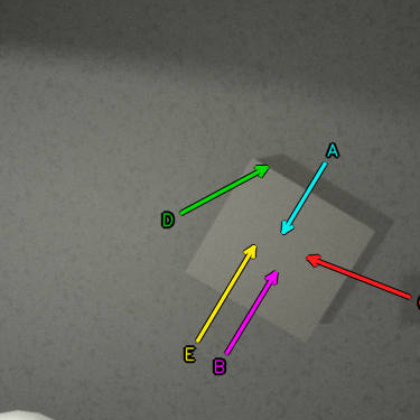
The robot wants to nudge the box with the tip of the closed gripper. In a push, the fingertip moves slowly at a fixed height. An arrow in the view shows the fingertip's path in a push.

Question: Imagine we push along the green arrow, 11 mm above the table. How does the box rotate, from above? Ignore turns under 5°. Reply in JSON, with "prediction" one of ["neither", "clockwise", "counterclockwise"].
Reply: {"prediction": "clockwise"}
